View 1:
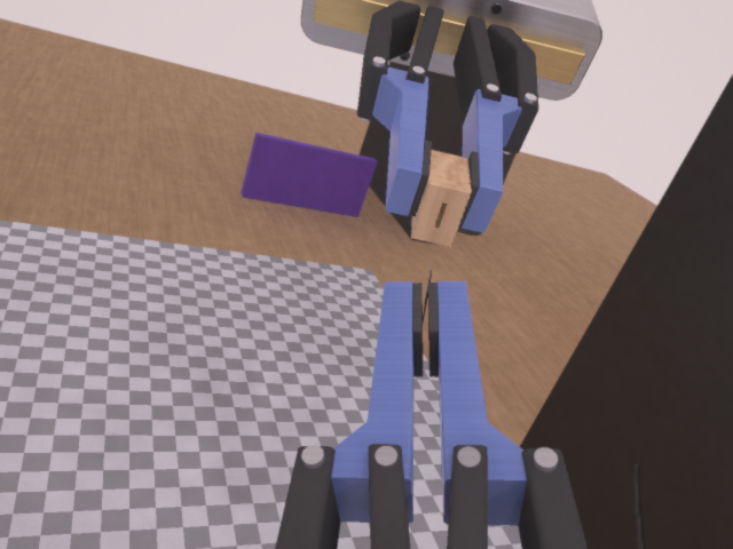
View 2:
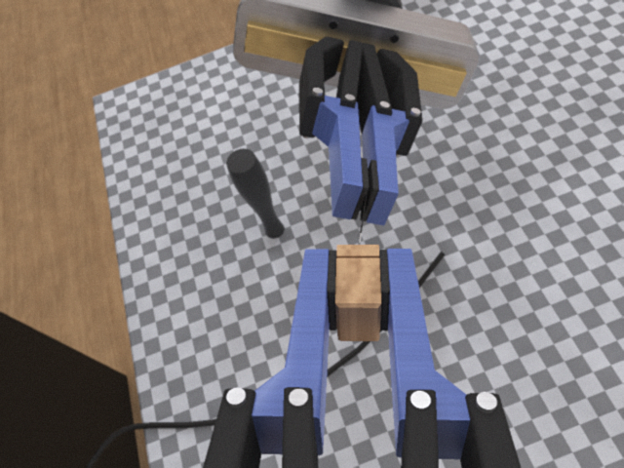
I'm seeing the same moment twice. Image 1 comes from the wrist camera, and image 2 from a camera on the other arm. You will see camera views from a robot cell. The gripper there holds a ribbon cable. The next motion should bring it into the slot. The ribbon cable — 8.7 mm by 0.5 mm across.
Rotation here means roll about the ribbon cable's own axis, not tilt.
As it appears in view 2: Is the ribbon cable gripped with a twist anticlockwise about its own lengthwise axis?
Yes
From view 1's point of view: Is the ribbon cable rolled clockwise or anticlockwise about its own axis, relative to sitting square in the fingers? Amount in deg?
11° clockwise
